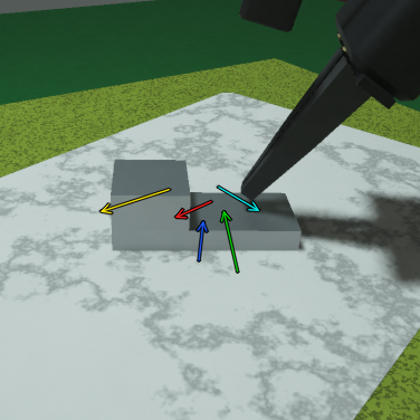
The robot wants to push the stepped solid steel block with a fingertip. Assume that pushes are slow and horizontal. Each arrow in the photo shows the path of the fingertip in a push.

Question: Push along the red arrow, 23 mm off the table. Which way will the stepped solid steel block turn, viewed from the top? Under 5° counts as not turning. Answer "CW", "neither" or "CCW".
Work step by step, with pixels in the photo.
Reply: The push goes from (211, 201) to (176, 217).
In the photo, it goes mostly left.
The center of mass is at (182, 209). Projected to the push's height, it's at (182, 203).
The push's line passes below the center of mass.
Pushing left, below the center of mass, turns it clockwise.
Answer: CW
